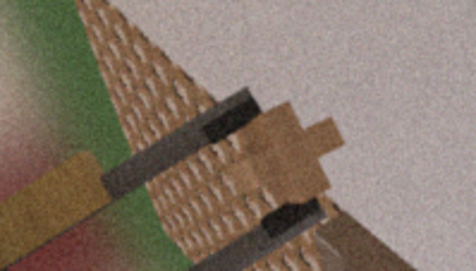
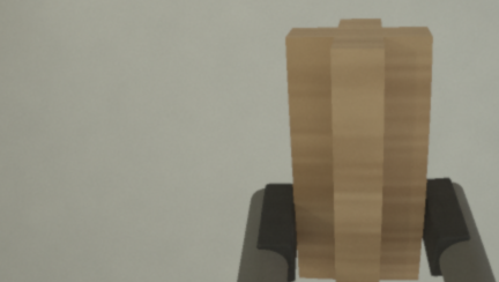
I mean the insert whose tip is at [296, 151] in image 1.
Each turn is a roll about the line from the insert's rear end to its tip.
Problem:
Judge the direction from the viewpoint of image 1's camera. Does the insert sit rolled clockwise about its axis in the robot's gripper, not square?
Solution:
Yes
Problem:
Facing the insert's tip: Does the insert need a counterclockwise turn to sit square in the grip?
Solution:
Yes
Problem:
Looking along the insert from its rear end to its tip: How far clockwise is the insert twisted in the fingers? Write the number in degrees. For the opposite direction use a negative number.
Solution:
-6
